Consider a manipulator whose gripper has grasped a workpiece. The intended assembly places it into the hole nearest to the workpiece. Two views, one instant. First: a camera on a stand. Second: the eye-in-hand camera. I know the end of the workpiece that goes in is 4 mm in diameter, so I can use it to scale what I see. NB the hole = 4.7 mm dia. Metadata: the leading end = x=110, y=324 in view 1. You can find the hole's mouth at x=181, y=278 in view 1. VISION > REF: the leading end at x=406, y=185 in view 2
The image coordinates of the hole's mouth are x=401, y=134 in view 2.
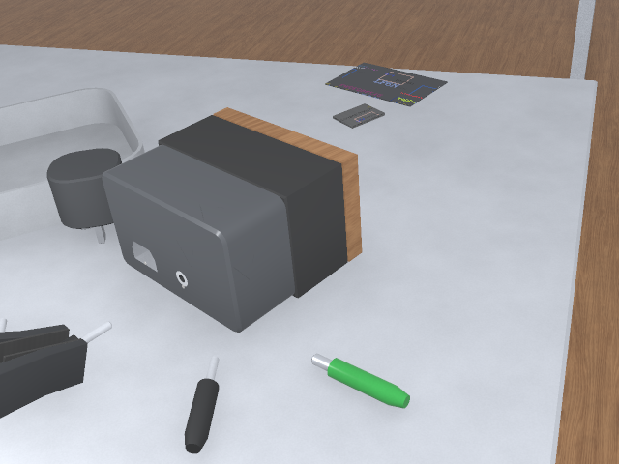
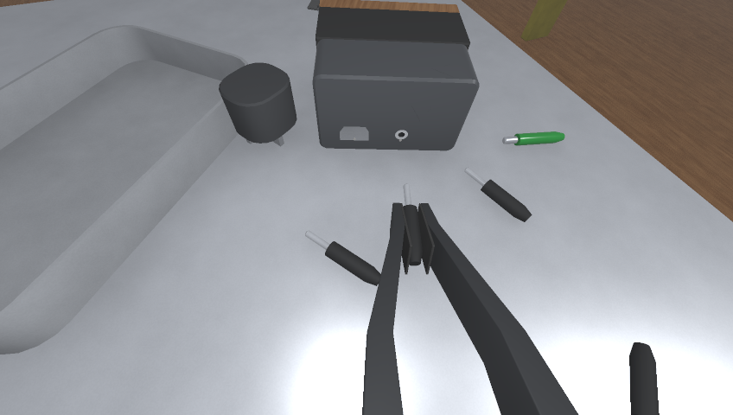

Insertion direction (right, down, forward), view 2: [-0.02, -0.85, 0.53]
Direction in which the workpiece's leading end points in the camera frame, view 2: [-0.02, -0.85, 0.53]
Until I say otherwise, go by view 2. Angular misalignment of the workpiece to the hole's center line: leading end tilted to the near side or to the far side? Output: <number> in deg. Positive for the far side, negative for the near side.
0
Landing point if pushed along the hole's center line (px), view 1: x=181, y=279
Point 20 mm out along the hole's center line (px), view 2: x=403, y=155
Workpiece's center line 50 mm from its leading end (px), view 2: x=414, y=258
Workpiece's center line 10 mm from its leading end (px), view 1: x=93, y=334
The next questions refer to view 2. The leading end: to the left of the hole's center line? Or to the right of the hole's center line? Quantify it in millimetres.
Left, 0.5 mm
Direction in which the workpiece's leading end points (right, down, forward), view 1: [0.69, -0.45, 0.57]
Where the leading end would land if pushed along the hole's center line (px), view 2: x=400, y=135
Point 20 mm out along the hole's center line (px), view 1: x=150, y=298
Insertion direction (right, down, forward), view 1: [0.69, -0.45, 0.57]
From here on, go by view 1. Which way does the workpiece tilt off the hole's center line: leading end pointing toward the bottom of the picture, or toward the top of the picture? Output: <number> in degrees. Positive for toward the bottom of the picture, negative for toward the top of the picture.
0
